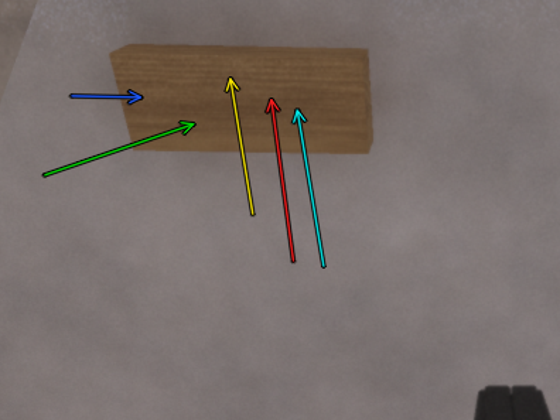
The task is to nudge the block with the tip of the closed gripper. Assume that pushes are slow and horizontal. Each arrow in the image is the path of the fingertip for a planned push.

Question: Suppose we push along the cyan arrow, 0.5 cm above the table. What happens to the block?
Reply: It slides, and turns counterclockwise by about 25° (seen from above).
